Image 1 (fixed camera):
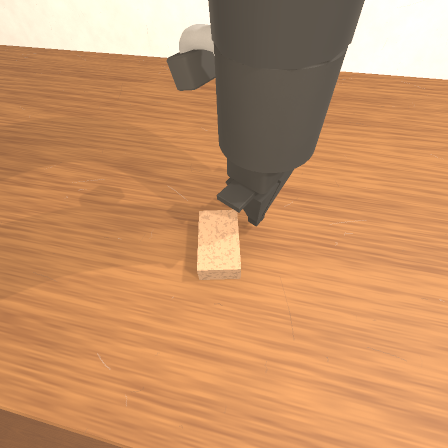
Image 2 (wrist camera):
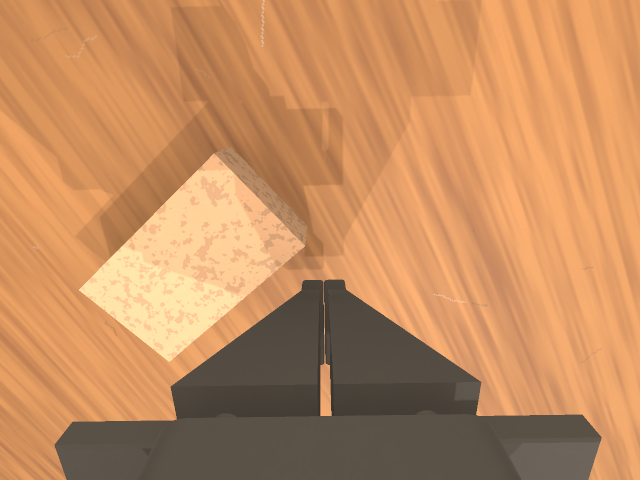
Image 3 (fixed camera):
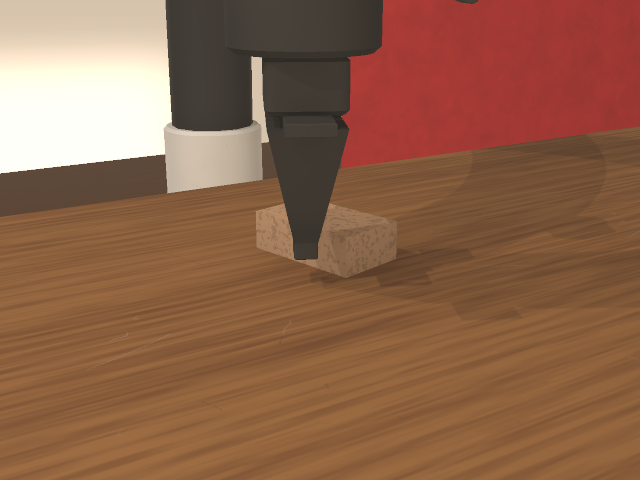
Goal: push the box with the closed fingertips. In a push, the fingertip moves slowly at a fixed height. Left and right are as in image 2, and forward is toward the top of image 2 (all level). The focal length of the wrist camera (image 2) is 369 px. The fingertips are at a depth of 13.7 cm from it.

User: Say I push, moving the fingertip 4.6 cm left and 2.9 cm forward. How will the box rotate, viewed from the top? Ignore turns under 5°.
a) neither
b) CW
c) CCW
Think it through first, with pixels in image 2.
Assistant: The push goes from (323, 293) to (190, 218).
In image 2, it goes mostly left.
The center of mass is at (199, 256). Projected to the push's height, it's at (195, 261).
The push's line passes above the center of mass.
Pushing left, above the center of mass, turns it counterclockwise.
Answer: c
